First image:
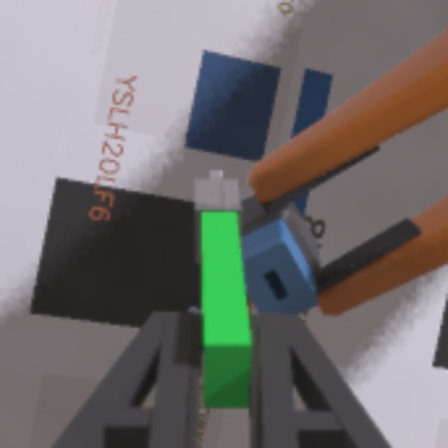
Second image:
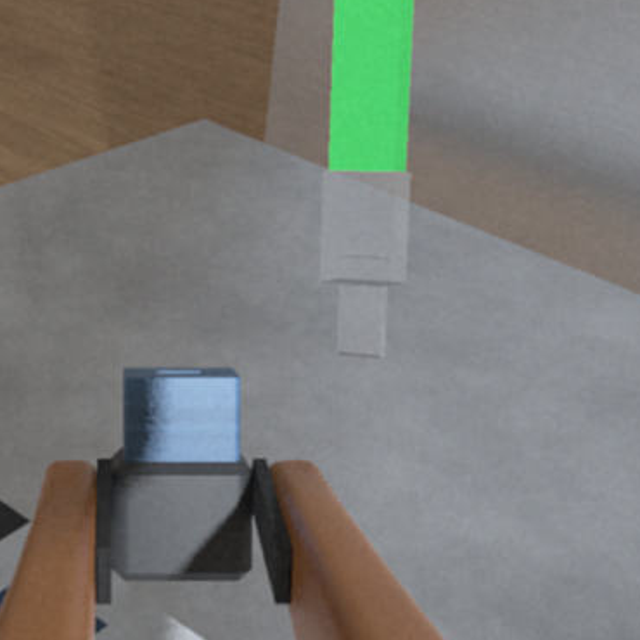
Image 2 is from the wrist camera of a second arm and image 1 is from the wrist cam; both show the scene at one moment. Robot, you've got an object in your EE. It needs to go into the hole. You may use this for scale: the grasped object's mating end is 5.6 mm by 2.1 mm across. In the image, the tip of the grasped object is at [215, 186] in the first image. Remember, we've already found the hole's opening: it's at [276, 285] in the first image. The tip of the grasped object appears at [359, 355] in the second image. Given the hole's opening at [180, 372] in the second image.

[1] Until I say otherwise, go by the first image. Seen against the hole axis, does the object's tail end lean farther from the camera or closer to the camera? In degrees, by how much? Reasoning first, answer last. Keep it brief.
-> If it were straight, the object would be seen about 22° from end-on
It's seen about 19° from end-on
Its tail end leans 22 - 19 = 3° closer to the camera, so its tip points farther from the camera
=> Closer, 3°

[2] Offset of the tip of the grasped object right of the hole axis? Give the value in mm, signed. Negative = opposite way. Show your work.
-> Tip at [215, 186], hole at [276, 285]
Gap along the axis ≈ 2.1 mm
Pushed straight in, it lands at [215, 181]
Its miss has a component of 56.6 px left
Scale that way ≈ 5.94 px/mm
Offset = 56.6 / 5.94 = 9.5 mm
=> -9.5

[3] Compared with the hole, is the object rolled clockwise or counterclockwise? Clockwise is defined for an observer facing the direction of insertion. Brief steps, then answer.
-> Across its tip, its midline runs from [208, 186] to [221, 186]
Matched to the hole, that would run from [209, 189] to [221, 183]
So it's rolled about 29° clockwise
=> Clockwise

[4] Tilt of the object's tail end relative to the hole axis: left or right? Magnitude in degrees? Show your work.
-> Tip at [215, 186]
50 mm back along its center line: [223, 321]
If it were straight, that would be at [211, 335]
The difference has a component of 13.0 px right
At about 8.11 px/mm, that's 13.0 / 8.11 = 1.6 mm
Its tail end leans asin(1.6 / 50) = 2° that way, so its tip points left
=> Right, 2°

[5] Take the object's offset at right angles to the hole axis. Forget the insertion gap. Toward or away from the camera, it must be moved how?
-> Away from the camera

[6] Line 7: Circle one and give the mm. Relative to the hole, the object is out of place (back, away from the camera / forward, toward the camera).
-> Forward, toward the camera, 19.5 mm
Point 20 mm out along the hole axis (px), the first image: [281, 343]
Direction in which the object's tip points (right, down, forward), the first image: [-0.02, -0.33, 0.94]
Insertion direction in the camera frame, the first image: [0.01, -0.37, 0.93]
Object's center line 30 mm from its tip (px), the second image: [370, 103]
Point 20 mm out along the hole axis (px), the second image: [180, 206]
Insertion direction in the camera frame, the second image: [0.00, 1.00, 0.06]
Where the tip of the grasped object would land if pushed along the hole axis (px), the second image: [359, 372]

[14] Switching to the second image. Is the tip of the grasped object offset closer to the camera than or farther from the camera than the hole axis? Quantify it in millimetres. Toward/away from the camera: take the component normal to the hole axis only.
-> Farther, 3.0 mm

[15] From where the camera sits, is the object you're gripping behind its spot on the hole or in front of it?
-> Behind

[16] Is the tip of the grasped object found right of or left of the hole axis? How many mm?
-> Right, 21.5 mm

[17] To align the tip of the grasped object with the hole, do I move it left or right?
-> Left
